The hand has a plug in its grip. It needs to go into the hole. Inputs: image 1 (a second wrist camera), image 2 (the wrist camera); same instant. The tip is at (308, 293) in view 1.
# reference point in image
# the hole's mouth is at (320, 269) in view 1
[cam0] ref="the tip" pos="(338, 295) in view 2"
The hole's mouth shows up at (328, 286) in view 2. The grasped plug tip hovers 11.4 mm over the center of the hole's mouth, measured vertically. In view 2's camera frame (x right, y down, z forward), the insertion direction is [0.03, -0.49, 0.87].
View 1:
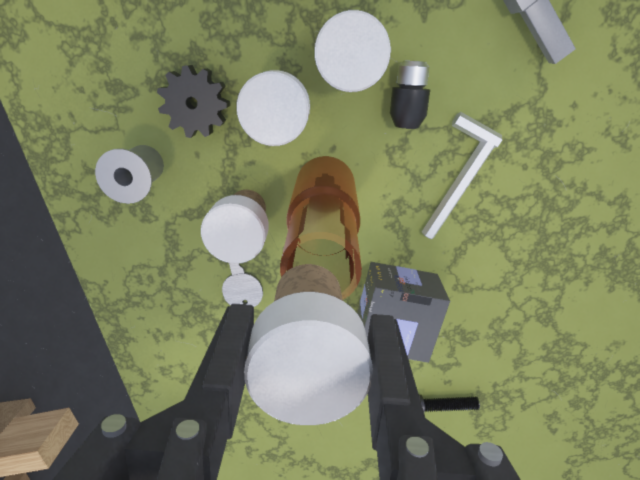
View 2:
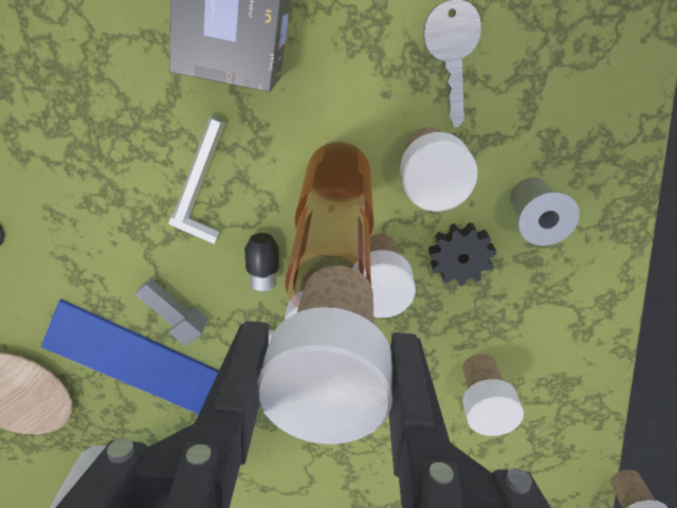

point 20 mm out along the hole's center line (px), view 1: (319, 296)
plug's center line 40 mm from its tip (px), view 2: (326, 381)
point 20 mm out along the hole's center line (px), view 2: (325, 319)
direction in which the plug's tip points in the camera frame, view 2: [0.08, -0.50, 0.86]
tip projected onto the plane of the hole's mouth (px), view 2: (339, 277)
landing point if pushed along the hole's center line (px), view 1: (309, 278)
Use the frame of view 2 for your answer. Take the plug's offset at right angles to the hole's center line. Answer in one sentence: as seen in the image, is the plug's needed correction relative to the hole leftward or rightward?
Its needed correction is leftward.
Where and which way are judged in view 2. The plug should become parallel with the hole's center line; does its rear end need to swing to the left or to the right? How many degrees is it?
right, 3.0°
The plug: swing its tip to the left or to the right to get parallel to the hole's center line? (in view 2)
left
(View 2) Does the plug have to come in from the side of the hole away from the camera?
No
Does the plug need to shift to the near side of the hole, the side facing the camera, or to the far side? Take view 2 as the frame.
far
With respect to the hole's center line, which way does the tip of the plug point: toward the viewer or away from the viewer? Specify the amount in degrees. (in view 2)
toward, 0.7°
